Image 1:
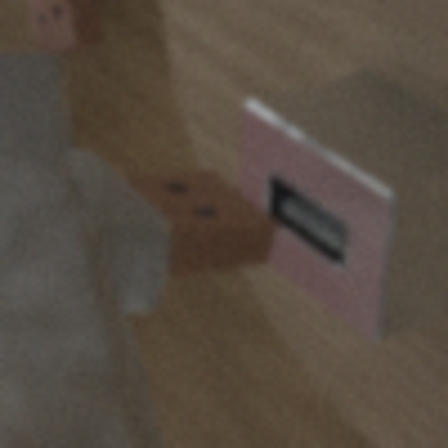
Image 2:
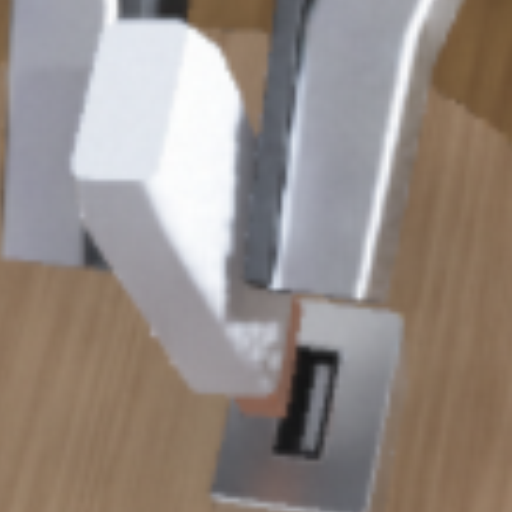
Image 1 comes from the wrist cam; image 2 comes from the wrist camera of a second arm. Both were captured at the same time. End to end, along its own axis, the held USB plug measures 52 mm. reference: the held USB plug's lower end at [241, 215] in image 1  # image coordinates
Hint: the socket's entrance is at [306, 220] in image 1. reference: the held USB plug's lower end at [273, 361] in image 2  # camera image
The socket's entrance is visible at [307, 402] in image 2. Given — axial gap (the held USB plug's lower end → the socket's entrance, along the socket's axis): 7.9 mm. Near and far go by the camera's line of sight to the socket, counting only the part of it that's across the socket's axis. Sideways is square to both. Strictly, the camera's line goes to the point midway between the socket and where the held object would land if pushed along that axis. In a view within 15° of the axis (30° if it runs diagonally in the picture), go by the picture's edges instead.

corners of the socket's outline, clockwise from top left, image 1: [270, 171], [348, 225], [343, 270], [267, 215]
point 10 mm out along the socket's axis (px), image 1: [218, 246]
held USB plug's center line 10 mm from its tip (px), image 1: [144, 225]
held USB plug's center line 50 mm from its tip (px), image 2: [137, 110]
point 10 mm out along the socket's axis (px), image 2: [300, 358]
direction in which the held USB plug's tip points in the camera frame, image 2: [0.20, 0.44, 0.87]
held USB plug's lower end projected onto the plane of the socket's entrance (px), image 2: [279, 395]
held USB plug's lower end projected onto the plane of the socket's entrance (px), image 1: [311, 195]
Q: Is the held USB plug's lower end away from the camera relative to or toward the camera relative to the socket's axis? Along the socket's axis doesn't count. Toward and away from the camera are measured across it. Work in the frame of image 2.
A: away
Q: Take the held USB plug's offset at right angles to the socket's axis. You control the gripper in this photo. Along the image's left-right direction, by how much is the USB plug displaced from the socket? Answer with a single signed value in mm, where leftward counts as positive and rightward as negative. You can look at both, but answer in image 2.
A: +2.7 mm
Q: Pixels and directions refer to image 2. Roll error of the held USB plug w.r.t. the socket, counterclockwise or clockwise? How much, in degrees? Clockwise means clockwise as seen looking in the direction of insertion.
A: counterclockwise, 1°
